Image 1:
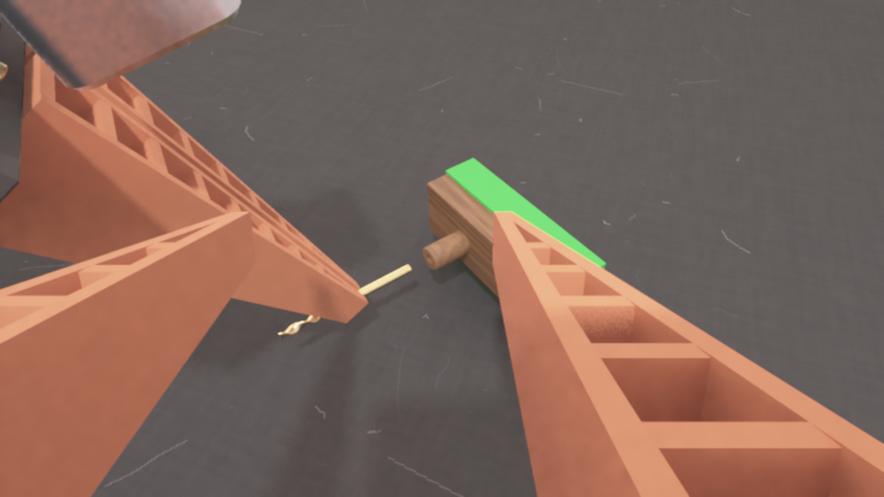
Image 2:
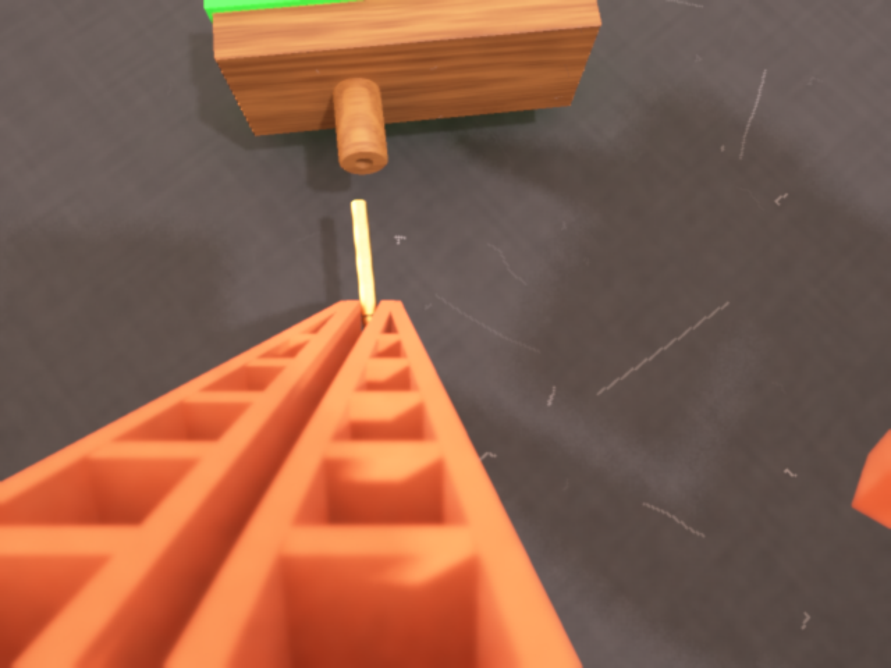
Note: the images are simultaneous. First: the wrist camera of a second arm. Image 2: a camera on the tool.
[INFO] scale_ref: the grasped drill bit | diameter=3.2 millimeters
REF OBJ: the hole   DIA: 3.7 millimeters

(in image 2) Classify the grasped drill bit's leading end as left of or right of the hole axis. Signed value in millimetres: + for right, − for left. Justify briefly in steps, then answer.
Leading end at [358, 202], hole at [363, 163]
Gap along the axis ≈ 7.4 mm
Pushed straight in, it lands at [355, 168]
Its miss has a component of 8.9 px left
Scale that way ≈ 5.13 px/mm
Offset = 8.9 / 5.13 = 1.7 mm
So: -1.7
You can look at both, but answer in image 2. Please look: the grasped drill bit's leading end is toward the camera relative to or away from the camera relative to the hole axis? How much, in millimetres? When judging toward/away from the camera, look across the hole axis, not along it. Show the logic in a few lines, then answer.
Image 2: leading end at [358, 202], hole at [363, 163]
Image 1: leading end at [410, 267], hole at [429, 259]
Let g be the gap along the axis, d the offset away from image 2's camera, and s the offset to the right in image 2
s ≈ -1.7 mm
In image 2 it looks 7.3 mm out along the axis: 0.87 g + 0.5 d = 7.3
In image 1 it looks -0.5 mm across the axis (down is positive): 0.57 d + 0.82 s = -0.5
Solving: g = 7.5 mm, d = 1.6 mm
So: away, 1.6 mm
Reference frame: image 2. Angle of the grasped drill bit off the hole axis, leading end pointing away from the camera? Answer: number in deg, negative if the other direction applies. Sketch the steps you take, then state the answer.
If it were straight, the grasped drill bit would be seen about 64° from end-on
It's seen about 64° from end-on
Its tail end leans 64 - 64 = 0°
So: 0
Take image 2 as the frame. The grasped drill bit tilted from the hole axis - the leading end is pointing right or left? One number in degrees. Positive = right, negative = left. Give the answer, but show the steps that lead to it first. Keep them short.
Leading end at [358, 202]
20 mm back along its center line: [368, 300]
If it were straight, that would be at [368, 300]
The difference has a component of 0.0 px left
At about 5.38 px/mm, that's 0.0 / 5.38 = 0.0 mm
Its tail end leans asin(0.0 / 20) = 0° that way
So: 0
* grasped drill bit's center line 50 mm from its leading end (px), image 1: [284, 333]
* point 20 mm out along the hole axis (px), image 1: [383, 283]
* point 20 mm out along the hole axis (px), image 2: [373, 259]
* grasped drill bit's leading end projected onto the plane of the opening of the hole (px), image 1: [426, 259]
